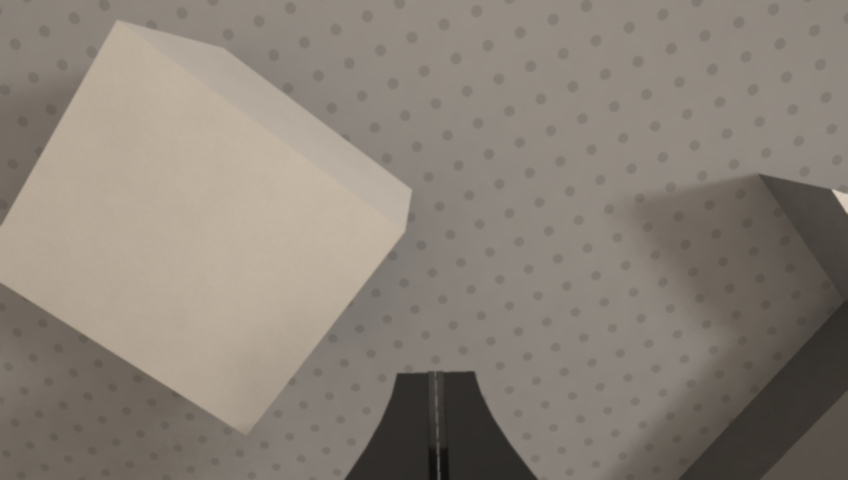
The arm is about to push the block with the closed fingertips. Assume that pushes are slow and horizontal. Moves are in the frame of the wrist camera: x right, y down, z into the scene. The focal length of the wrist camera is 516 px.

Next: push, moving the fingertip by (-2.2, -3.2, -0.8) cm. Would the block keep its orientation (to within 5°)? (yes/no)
no
